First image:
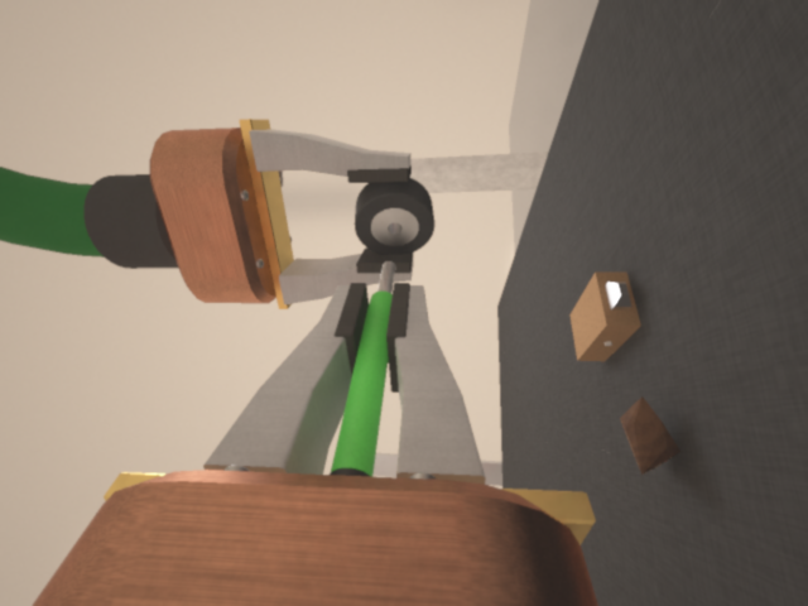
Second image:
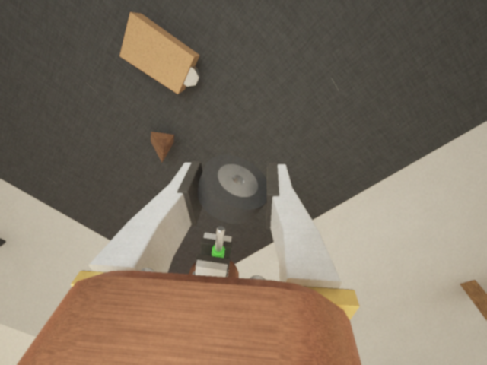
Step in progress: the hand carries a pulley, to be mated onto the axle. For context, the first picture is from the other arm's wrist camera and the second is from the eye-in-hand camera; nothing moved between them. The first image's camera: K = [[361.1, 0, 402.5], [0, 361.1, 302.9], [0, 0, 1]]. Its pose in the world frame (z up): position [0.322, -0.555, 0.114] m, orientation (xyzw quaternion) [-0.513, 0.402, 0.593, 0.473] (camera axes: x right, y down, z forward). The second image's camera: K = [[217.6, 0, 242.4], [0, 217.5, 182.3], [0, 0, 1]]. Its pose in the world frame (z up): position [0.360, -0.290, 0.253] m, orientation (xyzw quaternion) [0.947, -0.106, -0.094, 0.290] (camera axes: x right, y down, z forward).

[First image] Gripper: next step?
Tilt the pulley's back end 8° right and 14° away from the camera, pivoting on its leading end. Shift the pulley 0.7 mm right and 2.6 mm away from the camera. Then guide it straight on.
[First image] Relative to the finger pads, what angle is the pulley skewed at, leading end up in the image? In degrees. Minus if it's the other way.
-25
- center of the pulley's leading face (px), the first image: (394, 228)
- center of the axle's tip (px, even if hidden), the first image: (389, 266)
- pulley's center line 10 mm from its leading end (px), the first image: (394, 216)
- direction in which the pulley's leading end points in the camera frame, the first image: [0.04, 0.79, -0.62]
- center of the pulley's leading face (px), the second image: (229, 195)
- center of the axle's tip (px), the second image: (220, 228)
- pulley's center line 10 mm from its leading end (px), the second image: (234, 186)
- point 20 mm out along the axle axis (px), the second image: (223, 209)
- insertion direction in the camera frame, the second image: [-0.14, 0.76, 0.63]
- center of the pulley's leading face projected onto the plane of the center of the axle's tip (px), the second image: (224, 229)
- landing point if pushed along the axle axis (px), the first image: (388, 260)
